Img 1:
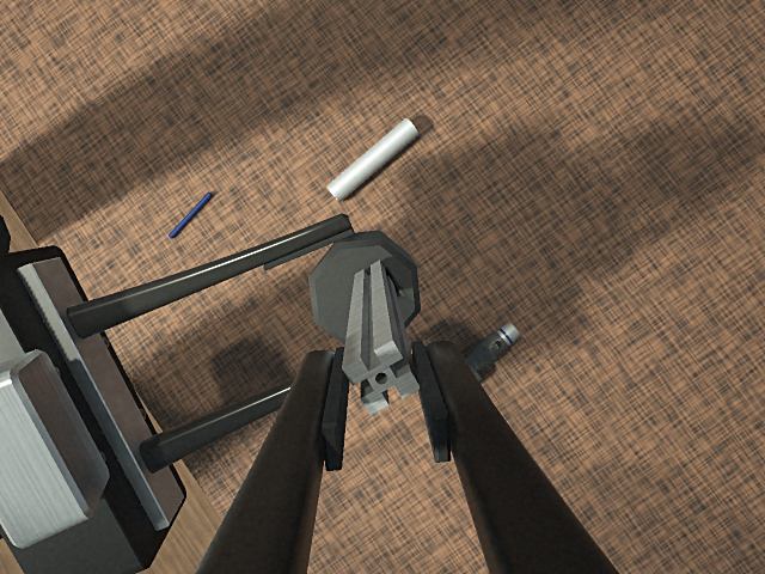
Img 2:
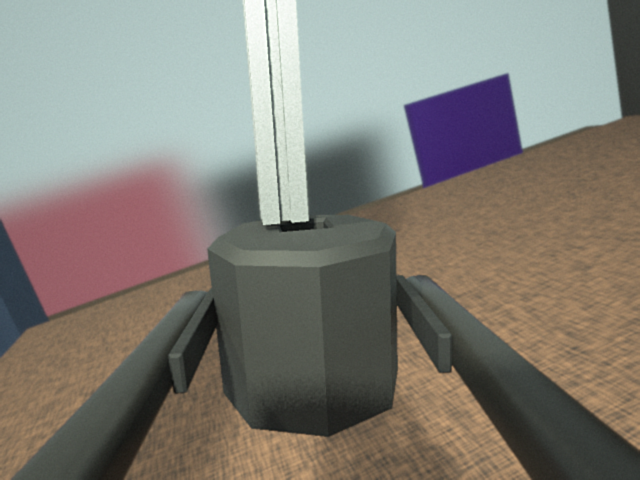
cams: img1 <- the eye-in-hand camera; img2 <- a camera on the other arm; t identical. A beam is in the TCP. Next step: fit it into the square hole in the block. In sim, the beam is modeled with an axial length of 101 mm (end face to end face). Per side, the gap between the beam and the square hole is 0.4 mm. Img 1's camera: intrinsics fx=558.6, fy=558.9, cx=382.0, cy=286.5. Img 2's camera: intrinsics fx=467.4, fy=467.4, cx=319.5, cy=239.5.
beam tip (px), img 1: (374, 279)
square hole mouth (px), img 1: (380, 289)
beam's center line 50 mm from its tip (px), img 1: (376, 311)
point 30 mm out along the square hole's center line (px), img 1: (383, 308)
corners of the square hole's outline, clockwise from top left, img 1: (360, 283), (386, 269), (401, 295), (374, 310)
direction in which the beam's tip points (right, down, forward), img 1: [-0.03, -0.18, 0.98]
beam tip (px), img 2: (283, 218)
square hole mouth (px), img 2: (304, 224)
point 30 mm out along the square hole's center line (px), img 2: (295, 89)
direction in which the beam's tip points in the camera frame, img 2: [0.05, 0.97, 0.24]
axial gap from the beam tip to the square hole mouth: 1.7 mm
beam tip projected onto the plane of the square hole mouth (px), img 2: (284, 226)
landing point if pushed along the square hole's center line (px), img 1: (374, 278)
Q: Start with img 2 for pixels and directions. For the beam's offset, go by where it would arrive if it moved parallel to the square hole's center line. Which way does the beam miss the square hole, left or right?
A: left
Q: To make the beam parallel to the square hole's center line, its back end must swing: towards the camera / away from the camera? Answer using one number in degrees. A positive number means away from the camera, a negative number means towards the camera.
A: 0
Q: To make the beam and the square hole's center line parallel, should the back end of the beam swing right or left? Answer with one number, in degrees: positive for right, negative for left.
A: 0
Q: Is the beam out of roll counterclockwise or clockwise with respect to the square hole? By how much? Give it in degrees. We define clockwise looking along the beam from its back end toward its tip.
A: counterclockwise, 1 degree
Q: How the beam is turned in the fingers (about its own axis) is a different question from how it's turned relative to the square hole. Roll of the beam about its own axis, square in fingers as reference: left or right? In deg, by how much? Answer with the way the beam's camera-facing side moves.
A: right, 25 degrees
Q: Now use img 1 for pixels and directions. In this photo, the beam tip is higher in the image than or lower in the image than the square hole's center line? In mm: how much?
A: higher, 4.0 mm
